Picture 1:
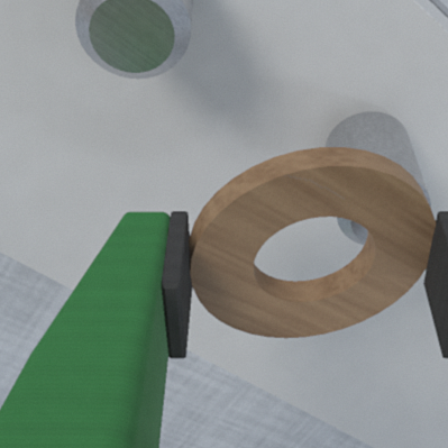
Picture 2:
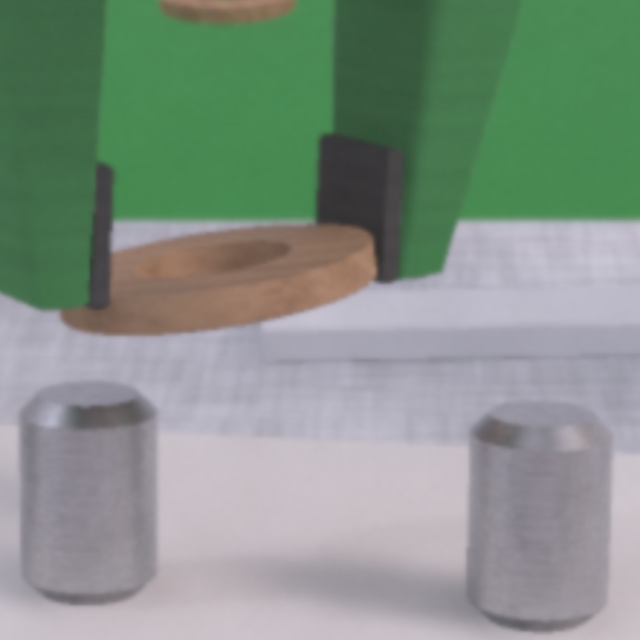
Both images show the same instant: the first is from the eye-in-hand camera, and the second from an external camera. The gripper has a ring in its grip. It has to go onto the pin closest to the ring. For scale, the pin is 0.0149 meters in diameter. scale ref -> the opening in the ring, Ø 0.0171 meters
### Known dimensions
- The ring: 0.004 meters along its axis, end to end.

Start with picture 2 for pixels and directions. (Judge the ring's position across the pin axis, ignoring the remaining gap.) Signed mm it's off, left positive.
-14.0 mm

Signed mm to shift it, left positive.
14.0 mm

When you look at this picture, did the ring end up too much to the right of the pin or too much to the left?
right

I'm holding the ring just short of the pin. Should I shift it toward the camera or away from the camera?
I should shift it toward the camera.

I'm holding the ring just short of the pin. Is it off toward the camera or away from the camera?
It's off away from the camera.

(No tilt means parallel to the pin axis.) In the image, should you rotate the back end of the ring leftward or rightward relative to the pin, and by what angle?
Rightward, 8°
